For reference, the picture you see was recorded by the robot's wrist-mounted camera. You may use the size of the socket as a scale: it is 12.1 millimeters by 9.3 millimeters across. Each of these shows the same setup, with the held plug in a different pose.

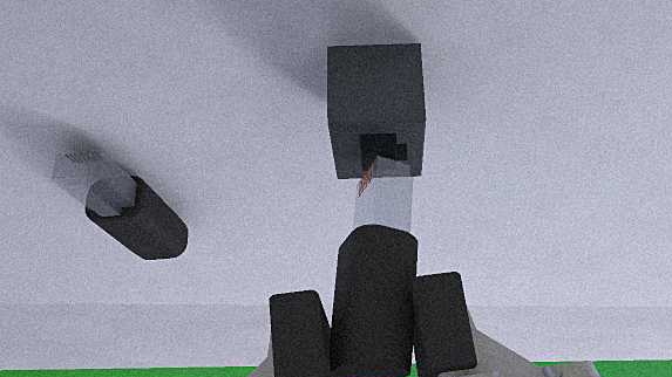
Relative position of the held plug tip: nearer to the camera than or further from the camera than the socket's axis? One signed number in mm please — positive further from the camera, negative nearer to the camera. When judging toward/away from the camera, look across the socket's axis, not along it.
1.3
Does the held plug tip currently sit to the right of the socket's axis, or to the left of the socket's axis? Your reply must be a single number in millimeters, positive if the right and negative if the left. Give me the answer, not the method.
0.7
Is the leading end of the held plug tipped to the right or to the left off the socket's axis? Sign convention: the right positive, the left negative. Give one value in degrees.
6
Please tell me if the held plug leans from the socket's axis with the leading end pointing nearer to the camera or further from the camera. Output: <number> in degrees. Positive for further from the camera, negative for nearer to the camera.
0
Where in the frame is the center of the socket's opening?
(378, 152)

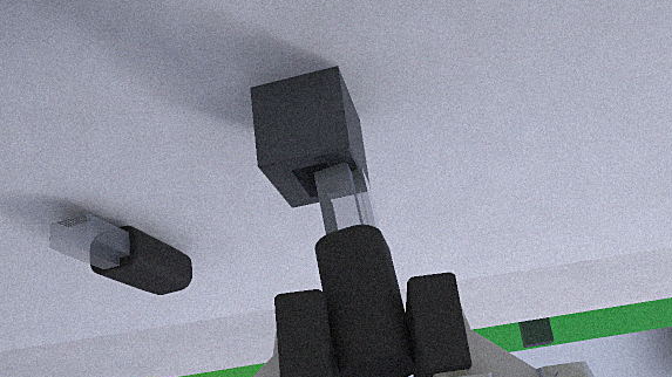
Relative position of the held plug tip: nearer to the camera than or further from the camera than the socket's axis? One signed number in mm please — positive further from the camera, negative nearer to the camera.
-1.1
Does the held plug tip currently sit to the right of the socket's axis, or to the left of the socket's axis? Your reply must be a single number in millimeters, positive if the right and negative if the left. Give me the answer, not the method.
4.0
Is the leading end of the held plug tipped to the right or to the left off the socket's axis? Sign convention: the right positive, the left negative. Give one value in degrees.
-4
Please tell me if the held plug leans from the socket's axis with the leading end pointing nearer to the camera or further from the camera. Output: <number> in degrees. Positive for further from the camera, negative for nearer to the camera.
8
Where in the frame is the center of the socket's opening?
(318, 180)

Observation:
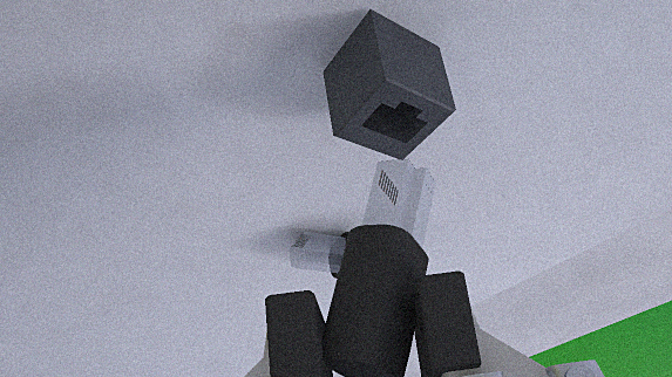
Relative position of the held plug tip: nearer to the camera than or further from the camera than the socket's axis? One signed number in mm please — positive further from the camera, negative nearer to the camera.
0.1
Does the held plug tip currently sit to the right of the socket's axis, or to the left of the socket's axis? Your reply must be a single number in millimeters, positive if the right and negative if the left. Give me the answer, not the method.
-0.1
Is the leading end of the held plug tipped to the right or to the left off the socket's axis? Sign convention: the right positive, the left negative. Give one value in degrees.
22
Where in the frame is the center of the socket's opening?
(394, 124)

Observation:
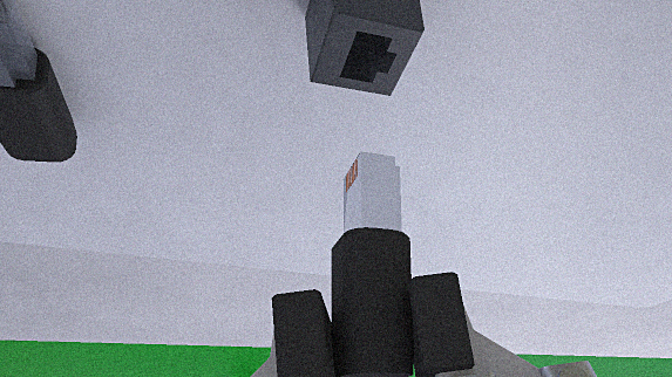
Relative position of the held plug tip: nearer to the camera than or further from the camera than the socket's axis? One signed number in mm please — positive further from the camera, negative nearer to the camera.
3.6
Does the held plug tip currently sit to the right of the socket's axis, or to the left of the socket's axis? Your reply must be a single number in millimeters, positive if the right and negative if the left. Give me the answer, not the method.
-1.9
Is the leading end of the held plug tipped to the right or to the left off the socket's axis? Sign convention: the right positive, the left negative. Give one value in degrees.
5
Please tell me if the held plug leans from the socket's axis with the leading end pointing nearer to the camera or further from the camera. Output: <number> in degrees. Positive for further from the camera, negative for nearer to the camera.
-7
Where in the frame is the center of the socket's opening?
(365, 58)

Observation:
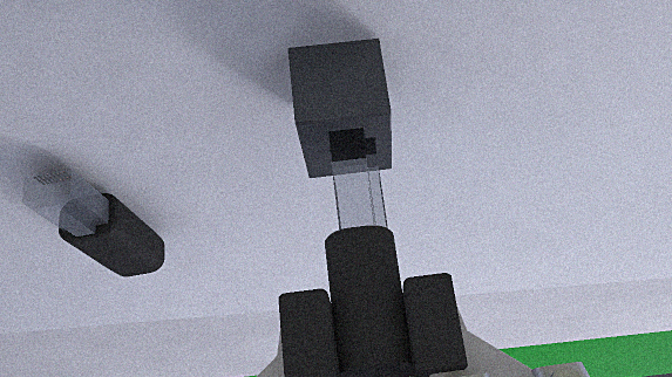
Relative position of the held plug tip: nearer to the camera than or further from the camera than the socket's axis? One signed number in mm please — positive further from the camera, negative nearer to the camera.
0.0
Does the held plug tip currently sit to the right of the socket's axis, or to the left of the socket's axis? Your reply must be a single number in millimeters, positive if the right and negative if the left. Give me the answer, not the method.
0.0
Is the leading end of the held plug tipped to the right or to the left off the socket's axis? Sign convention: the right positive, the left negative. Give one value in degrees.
0
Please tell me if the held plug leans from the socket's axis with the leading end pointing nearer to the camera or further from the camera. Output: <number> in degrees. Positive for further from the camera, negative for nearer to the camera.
0
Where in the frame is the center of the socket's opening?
(347, 148)

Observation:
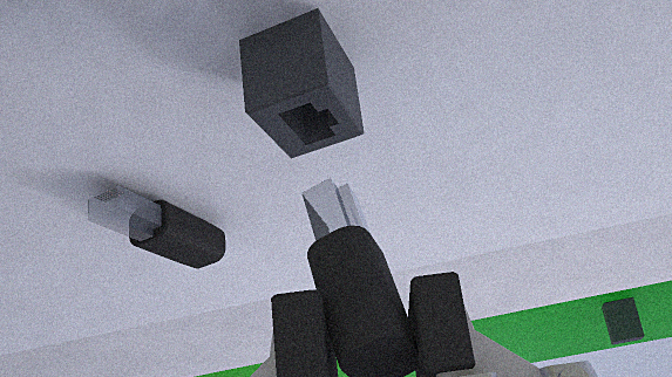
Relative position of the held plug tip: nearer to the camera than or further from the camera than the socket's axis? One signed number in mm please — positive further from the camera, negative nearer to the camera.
5.3
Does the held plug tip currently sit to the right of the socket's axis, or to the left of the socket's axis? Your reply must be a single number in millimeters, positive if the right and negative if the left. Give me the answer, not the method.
2.3
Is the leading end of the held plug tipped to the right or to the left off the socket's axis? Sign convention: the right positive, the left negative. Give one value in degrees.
-8
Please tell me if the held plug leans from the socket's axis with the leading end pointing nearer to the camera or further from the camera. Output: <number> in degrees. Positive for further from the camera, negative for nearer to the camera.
18
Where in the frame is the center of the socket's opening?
(308, 125)

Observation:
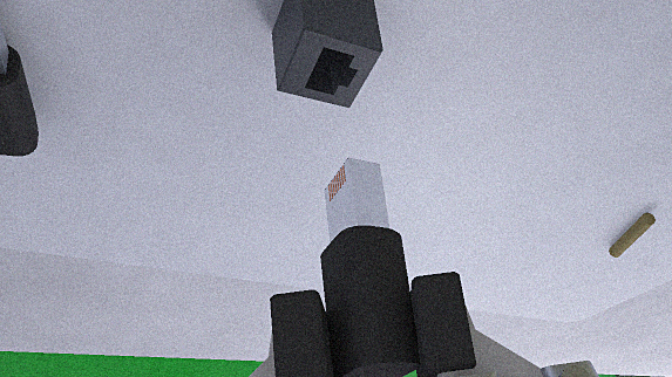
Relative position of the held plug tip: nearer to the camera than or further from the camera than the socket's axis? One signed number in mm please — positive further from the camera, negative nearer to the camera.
-3.1
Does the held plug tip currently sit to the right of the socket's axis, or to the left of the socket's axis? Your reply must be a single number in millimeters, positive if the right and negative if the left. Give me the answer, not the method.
1.5
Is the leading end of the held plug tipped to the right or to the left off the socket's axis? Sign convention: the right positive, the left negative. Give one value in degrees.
1
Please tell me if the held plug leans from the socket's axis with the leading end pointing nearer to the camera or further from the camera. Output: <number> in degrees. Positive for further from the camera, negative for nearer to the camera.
-2
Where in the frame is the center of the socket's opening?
(328, 72)

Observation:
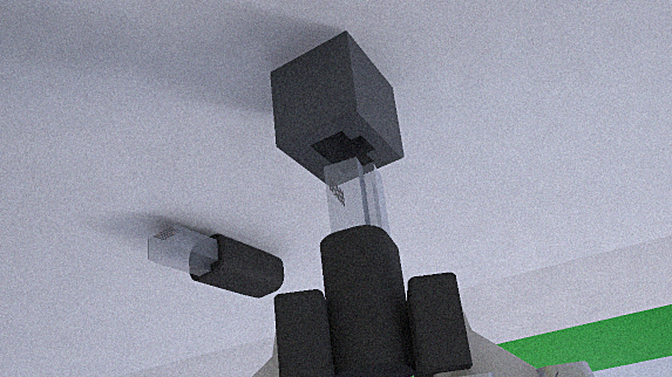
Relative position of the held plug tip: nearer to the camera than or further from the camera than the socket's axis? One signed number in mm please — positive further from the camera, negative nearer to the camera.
2.0
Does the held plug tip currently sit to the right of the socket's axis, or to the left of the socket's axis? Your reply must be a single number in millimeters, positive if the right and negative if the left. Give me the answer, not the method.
1.0
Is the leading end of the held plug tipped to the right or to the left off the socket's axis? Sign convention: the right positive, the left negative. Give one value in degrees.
0
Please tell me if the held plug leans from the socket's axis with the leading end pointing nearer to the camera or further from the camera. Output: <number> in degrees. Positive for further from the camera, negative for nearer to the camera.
0
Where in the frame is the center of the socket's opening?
(343, 153)
